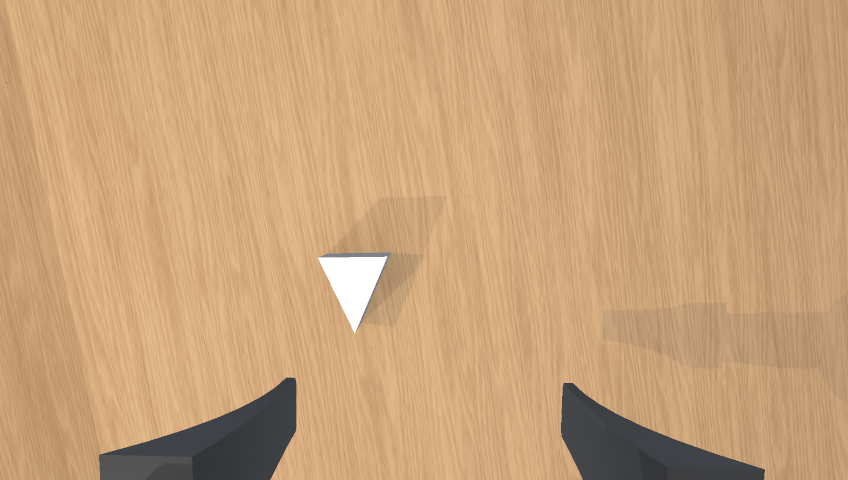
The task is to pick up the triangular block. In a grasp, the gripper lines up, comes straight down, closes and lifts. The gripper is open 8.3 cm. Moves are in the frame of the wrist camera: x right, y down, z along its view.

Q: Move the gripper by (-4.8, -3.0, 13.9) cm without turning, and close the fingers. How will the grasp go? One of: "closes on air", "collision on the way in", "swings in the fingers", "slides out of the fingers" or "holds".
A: holds

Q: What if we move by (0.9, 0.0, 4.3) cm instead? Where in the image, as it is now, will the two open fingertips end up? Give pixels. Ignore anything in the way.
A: (350, 362) and (550, 366)
